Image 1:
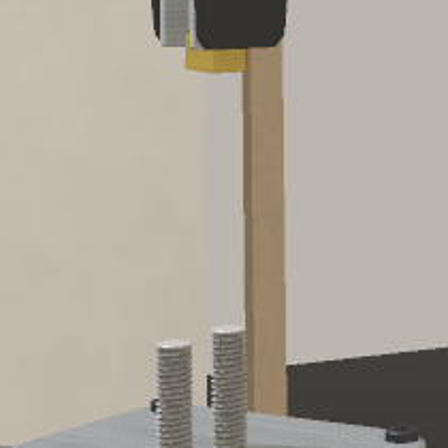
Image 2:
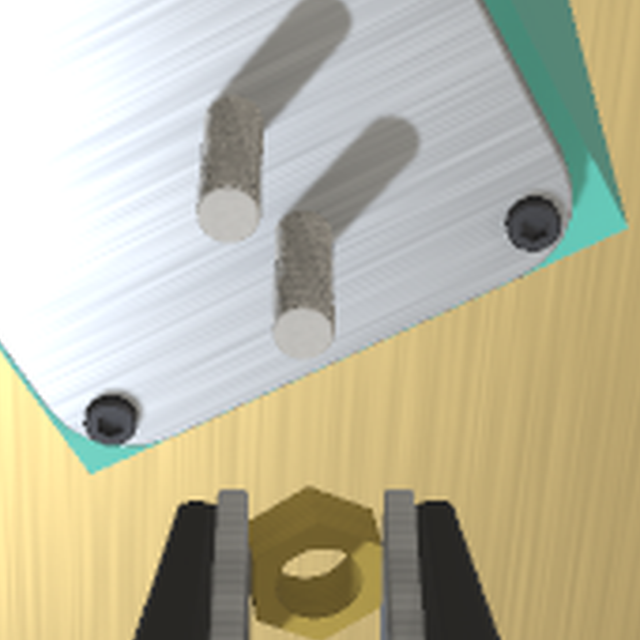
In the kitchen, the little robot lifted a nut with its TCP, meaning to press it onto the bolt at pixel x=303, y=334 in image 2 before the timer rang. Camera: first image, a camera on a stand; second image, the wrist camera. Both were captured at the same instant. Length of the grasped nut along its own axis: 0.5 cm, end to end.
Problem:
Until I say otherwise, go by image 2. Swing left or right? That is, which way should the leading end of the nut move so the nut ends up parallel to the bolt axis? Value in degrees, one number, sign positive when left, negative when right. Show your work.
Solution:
Leading end at [309, 543]
10 mm back along its center line: [329, 625]
If it were straight, that would be at [309, 625]
The difference has a component of 20.2 px right
At about 13.9 px/mm, that's 20.2 / 13.9 = 1.5 mm
Its back end leans asin(1.5 / 10) = 9° that way, so its leading end points left
So: -9

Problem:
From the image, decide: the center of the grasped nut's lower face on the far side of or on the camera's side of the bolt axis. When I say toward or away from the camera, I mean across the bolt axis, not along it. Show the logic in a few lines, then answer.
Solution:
Image 2: leading end at [309, 543], bolt at [303, 334]
Image 1: leading end at [216, 67], bolt at [173, 342]
Let g be the gap along the axis, d the offset away from image 2's camera, and s the offset to the right in image 2
s ≈ 0.4 mm
In image 2 it looks 15.8 mm out along the axis: 0.52 g + 0.86 d = 15.8
In image 1 it looks 43.0 mm out along the axis: 0.98 g - 0.07 d - 0.17 s = 43.0
Solving: g = 43.4 mm, d = -7.9 mm
So: Camera's side

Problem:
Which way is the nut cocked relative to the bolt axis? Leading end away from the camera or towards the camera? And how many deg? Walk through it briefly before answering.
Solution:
Leading end at [309, 543]
10 mm back along its center line: [329, 625]
If it were straight, that would be at [309, 625]
The difference has a component of 0.8 px away from the camera
At about 10.88 px/mm, that's 0.8 / 10.88 = 0.1 mm
Its back end leans asin(0.1 / 10) = 1° that way, so its leading end points towards the camera
So: Towards, 1°
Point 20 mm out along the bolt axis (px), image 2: [303, 453]
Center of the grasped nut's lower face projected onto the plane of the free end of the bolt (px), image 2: [308, 263]
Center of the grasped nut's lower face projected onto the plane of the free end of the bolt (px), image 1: [219, 338]

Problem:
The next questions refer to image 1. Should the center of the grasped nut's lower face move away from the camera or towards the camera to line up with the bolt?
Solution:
Towards
